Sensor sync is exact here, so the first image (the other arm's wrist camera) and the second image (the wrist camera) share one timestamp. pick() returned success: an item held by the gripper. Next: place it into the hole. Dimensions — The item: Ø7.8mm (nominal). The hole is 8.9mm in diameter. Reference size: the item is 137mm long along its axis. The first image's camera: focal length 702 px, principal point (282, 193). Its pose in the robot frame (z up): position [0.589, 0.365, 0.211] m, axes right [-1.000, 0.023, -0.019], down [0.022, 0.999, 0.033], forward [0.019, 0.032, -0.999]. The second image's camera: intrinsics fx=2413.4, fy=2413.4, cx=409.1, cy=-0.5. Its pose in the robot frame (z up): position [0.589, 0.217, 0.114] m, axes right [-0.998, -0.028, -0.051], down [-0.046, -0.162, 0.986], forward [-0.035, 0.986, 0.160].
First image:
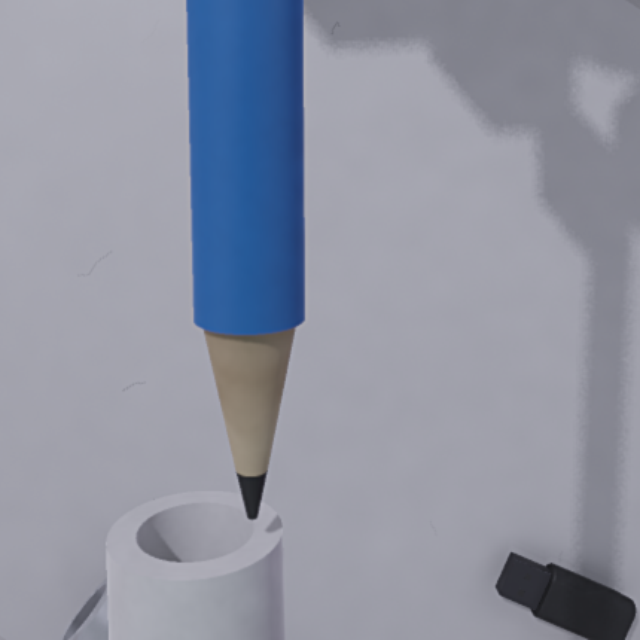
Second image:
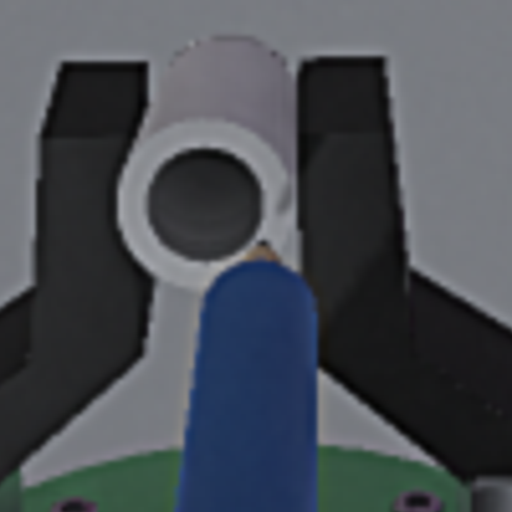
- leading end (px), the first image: (252, 516)
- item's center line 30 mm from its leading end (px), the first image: (246, 96)

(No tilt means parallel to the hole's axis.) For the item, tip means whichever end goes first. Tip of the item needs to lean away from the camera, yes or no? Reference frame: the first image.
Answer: No

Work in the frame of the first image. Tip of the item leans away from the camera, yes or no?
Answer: Yes
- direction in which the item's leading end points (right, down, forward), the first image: [0.01, 1.00, 0.10]
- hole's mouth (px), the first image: (195, 530)
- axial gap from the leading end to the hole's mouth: 2.1 mm
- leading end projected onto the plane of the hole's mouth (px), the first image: (253, 545)
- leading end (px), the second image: (263, 244)
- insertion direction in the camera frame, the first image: [0.02, 1.00, 0.03]
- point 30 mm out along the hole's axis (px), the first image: (185, 131)

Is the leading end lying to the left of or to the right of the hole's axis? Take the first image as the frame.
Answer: right

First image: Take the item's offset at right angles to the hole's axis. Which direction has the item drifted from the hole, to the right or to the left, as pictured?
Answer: It has drifted to the right.
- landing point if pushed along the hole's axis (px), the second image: (264, 237)

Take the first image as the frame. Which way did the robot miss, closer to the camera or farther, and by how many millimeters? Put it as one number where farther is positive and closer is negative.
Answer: -2.8 mm

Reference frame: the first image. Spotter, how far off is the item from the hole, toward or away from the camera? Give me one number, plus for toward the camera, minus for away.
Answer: +2.8 mm
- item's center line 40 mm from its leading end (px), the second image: (248, 468)
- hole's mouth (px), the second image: (205, 205)
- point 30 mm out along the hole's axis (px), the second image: (178, 321)

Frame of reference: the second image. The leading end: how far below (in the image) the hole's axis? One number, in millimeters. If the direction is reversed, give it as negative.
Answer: 2.5

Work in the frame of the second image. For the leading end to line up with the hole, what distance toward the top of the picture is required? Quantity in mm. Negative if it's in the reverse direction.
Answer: 2.5
